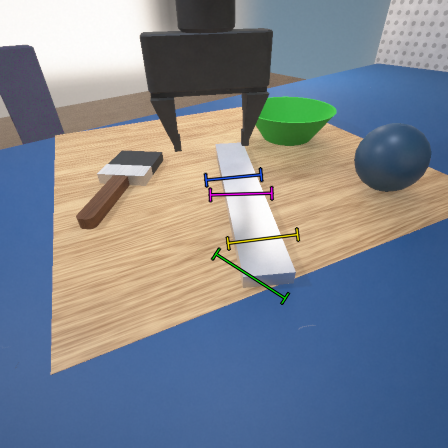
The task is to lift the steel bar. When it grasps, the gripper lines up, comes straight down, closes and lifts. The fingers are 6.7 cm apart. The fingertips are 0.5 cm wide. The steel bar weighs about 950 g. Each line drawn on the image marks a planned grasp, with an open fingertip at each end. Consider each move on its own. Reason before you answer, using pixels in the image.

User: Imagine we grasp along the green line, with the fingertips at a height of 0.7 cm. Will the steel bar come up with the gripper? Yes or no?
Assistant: Open fingertips: (215, 254) and (285, 298)
Way in: clear.
The fingers overlap it by 0.5 cm from their tips.
They meet a corner or a slope.
That's too steep for friction to hold.
Answer: No

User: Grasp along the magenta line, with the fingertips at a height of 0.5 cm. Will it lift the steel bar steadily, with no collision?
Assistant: Open fingertips: (210, 194) and (271, 193)
Way in: clear.
The fingers overlap it by 0.7 cm from their tips.
Width at the pads: 3.9 cm
Once gripped, the pads press on it about 5° from head-on.
Weight: about 950 g
Center of mass: (242, 192), 0.3 cm horizontally from the middle of where it's gripped
The pads can hold that.
Answer: Yes
